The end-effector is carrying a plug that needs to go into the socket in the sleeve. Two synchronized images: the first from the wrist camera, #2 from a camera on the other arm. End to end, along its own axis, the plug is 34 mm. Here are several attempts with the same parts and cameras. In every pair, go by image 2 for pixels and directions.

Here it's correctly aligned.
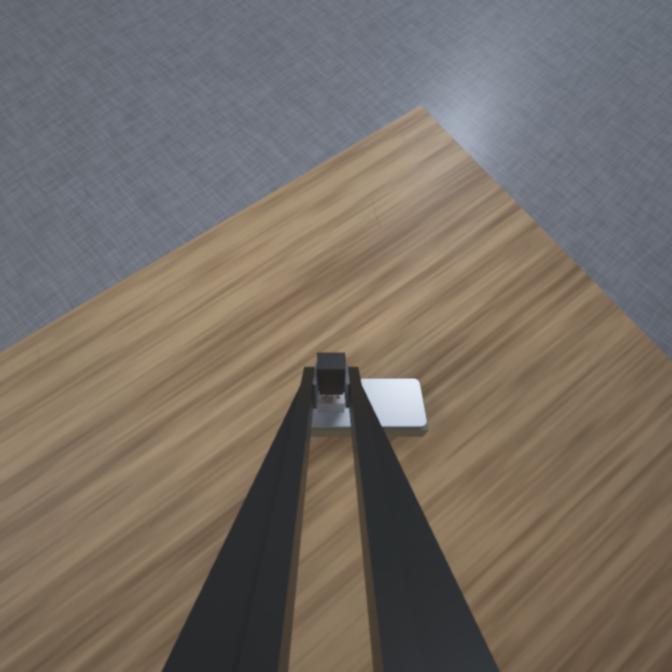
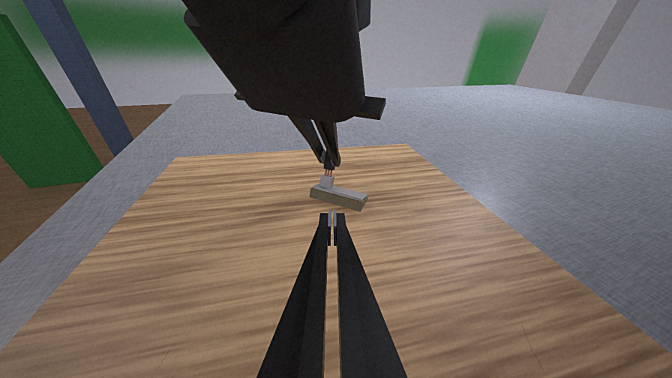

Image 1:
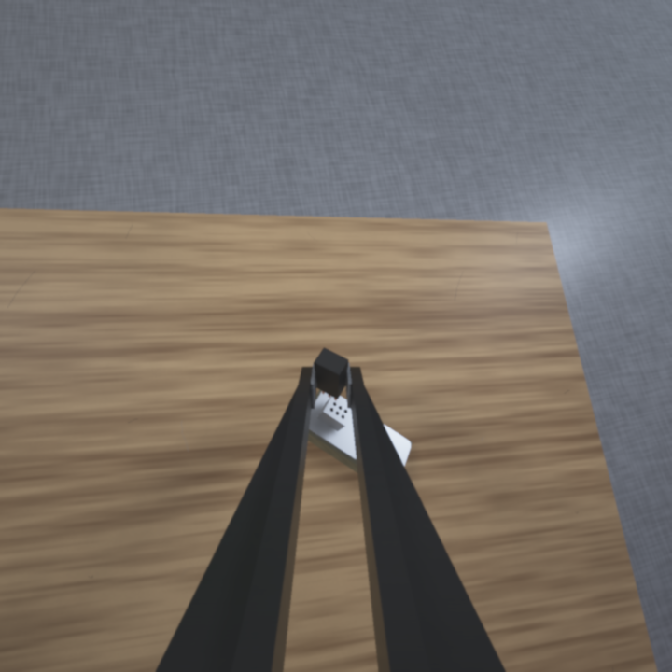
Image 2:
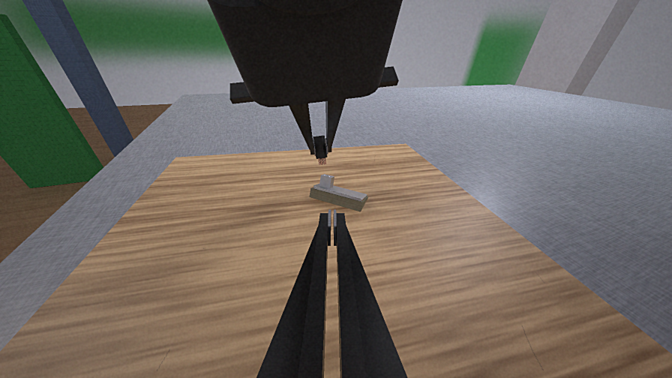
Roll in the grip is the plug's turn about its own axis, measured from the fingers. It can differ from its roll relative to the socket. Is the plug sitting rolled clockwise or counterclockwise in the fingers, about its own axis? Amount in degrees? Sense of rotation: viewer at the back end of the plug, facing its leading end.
Clockwise, 30°

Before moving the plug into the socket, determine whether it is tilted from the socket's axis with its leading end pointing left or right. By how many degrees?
Right, 17°

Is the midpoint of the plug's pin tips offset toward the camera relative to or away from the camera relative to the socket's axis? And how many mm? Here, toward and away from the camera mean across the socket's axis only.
Away, 4.0 mm

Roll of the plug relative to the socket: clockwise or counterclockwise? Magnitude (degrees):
Clockwise, 1°

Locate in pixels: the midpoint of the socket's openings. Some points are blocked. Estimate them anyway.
(327, 175)

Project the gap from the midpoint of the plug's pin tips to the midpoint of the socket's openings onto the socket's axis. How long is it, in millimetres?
11.9 mm

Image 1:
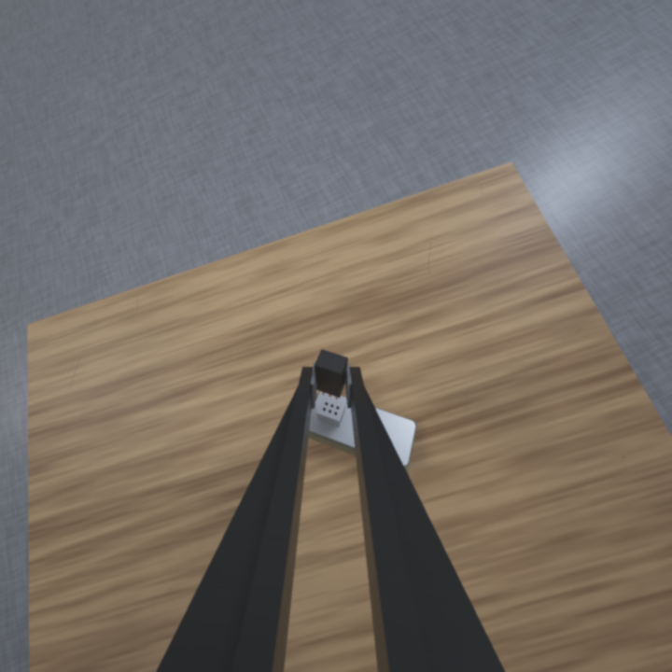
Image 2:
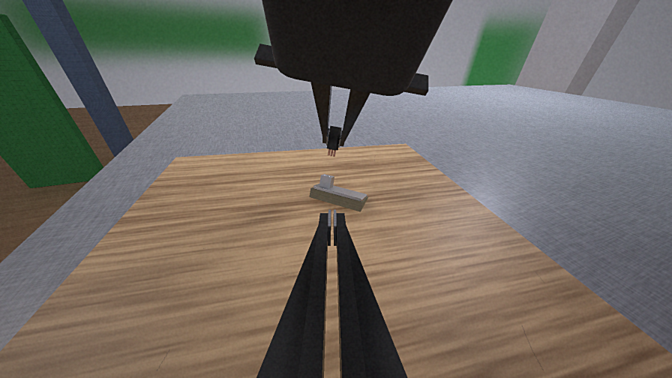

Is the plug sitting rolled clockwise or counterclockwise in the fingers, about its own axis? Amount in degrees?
Clockwise, 20°

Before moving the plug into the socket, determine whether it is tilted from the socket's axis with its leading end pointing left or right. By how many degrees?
0°

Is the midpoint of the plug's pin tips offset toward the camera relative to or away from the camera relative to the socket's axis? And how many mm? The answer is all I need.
0.0 mm

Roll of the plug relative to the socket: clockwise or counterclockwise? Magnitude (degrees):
0°

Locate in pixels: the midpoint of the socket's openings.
(327, 175)

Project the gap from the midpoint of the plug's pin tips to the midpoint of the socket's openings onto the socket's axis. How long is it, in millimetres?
24.2 mm
